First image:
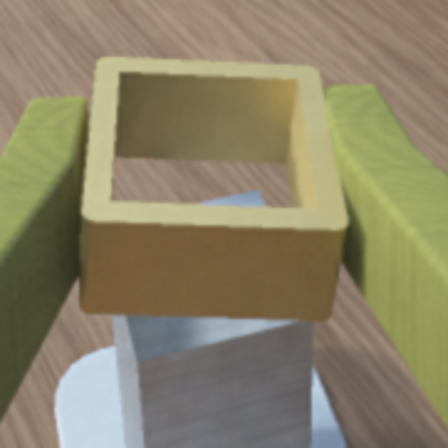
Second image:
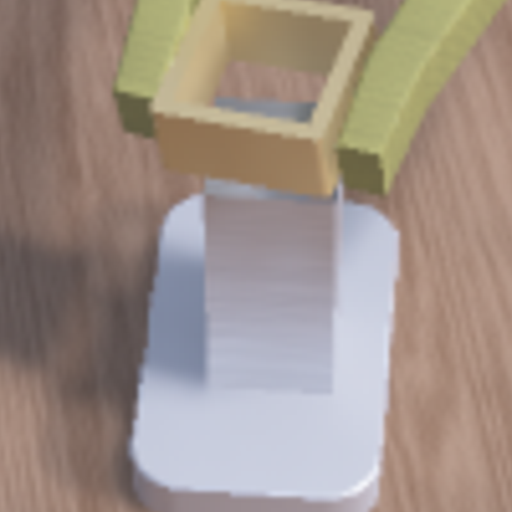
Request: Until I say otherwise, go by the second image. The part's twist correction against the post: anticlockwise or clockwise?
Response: The twist correction is anticlockwise.
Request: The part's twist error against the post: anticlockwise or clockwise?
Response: The twist error is clockwise.
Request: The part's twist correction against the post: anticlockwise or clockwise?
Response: The twist correction is anticlockwise.
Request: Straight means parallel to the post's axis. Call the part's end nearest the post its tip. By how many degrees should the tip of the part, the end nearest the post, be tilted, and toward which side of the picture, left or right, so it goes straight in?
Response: 6° to the left
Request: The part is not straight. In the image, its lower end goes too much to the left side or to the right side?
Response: right
